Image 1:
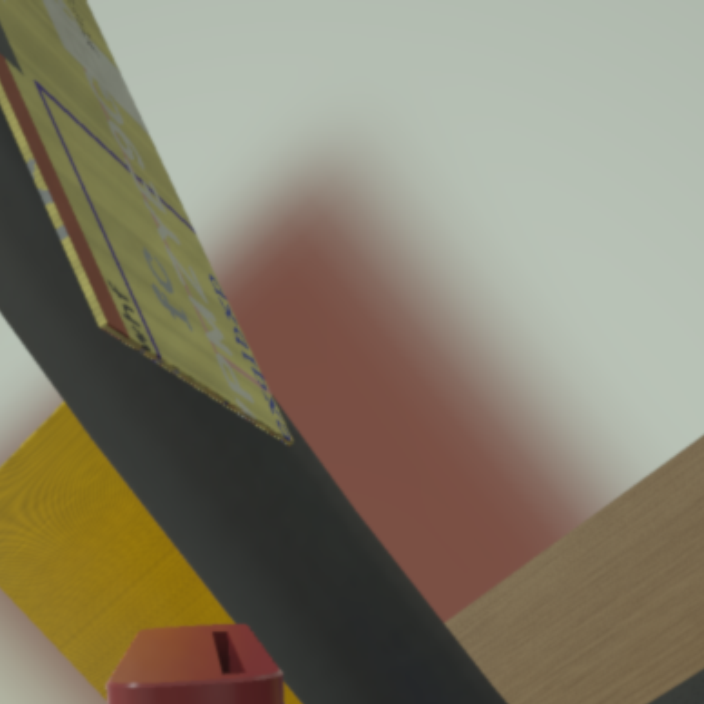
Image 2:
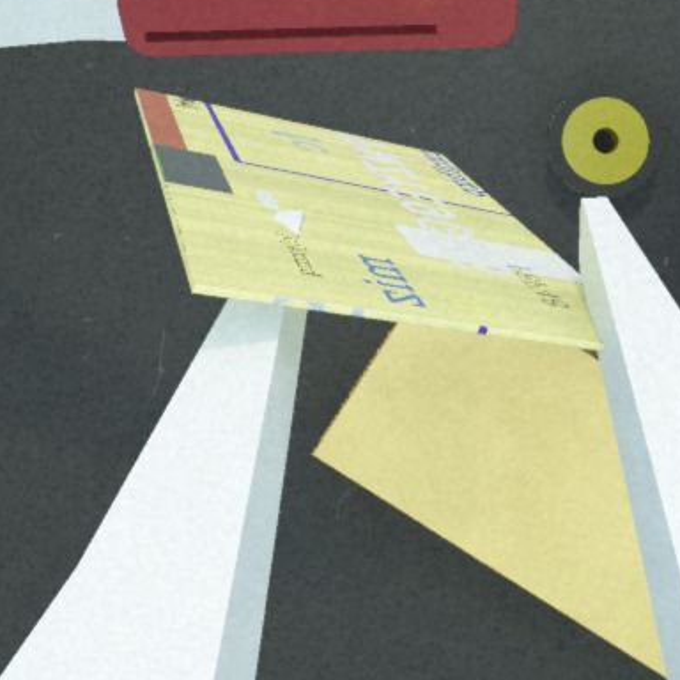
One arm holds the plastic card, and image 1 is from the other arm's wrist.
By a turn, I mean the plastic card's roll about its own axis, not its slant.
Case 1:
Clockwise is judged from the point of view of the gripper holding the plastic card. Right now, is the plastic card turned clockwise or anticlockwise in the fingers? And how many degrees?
clockwise, 19°
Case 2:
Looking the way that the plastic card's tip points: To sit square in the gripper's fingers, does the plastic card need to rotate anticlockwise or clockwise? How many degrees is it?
anticlockwise, 19°
